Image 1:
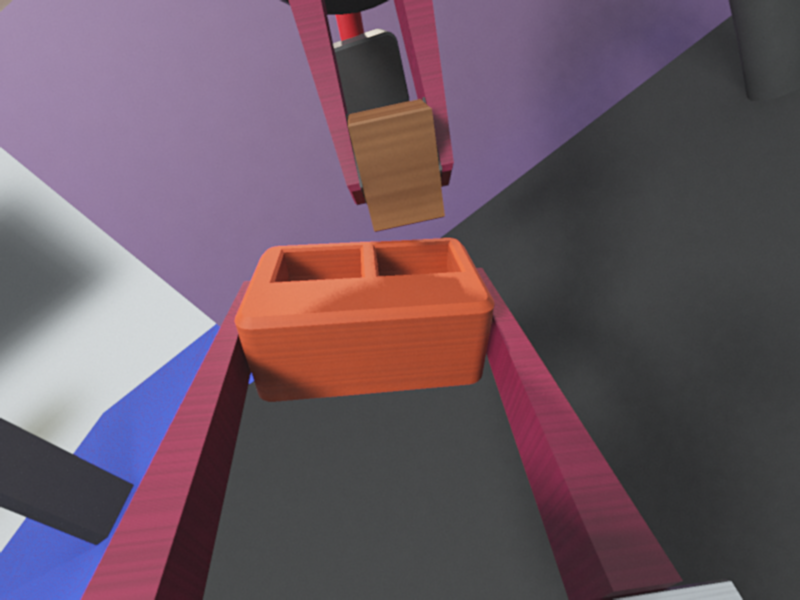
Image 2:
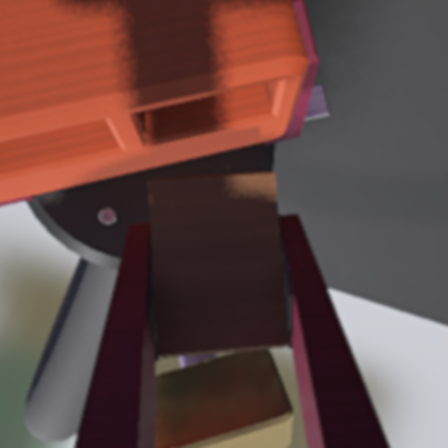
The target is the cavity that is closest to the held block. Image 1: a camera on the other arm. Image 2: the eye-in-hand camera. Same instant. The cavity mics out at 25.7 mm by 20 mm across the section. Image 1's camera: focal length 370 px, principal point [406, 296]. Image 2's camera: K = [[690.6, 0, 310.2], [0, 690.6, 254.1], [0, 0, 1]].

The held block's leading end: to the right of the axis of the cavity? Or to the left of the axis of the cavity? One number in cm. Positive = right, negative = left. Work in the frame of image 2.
-0.3
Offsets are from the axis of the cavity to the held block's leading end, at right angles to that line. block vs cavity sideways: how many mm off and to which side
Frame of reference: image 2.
3 mm, left
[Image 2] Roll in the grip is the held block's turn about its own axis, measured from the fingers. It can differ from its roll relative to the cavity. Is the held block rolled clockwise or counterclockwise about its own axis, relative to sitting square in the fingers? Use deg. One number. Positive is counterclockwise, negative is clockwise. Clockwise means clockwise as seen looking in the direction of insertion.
0
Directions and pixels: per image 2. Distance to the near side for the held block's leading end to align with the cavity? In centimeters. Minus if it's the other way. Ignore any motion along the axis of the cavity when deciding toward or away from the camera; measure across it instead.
-0.3
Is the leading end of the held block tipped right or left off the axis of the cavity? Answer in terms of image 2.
right
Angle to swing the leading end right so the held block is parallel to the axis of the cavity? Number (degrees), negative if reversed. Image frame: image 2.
-10
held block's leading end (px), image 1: [406, 215]
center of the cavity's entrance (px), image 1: [416, 257]
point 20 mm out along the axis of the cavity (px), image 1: [417, 197]
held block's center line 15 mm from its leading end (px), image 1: [397, 167]
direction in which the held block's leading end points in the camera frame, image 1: [0.17, 0.80, 0.58]
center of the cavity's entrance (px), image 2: [210, 115]
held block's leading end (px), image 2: [212, 183]
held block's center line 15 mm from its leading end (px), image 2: [218, 266]
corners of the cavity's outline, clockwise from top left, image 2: [135, 114], [281, 82], [273, 117], [147, 145]
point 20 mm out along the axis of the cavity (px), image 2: [237, 218]
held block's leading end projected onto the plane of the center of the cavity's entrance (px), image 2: [194, 114]
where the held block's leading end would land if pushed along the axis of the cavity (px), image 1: [406, 253]
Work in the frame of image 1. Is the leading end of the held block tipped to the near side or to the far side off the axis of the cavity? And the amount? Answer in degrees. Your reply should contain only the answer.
2° to the far side
